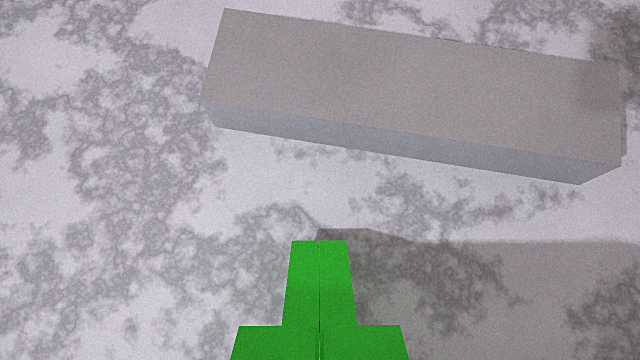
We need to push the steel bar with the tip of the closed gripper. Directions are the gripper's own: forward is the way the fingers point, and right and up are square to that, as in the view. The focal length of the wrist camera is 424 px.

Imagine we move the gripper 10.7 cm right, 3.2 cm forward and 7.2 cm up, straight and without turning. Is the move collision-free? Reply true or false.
false

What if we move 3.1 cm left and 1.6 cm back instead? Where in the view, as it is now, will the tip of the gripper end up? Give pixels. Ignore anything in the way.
(231, 282)

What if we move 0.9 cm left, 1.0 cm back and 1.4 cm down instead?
(295, 306)

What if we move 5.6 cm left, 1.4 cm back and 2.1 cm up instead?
(151, 225)

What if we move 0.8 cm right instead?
(340, 259)

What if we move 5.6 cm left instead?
(173, 259)
